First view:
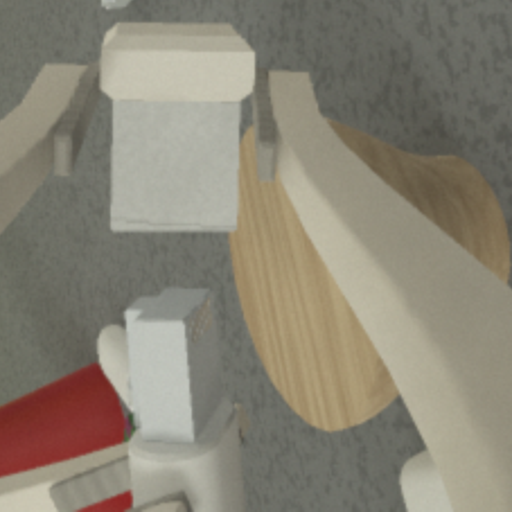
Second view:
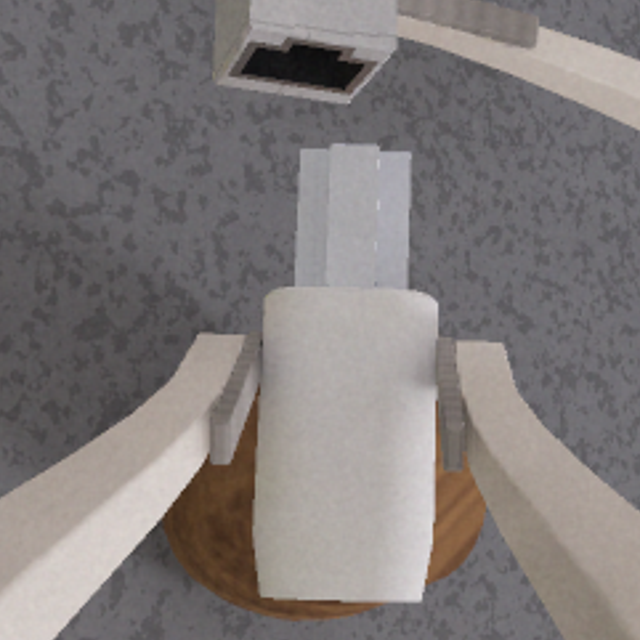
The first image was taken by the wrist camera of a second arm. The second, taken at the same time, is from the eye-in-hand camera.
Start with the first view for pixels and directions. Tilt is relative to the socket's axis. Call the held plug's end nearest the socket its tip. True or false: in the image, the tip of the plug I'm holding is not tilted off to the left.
False
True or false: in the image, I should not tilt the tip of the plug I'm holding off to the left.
True
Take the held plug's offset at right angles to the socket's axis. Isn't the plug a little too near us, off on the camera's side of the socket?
Yes
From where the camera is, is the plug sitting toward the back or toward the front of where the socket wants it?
front
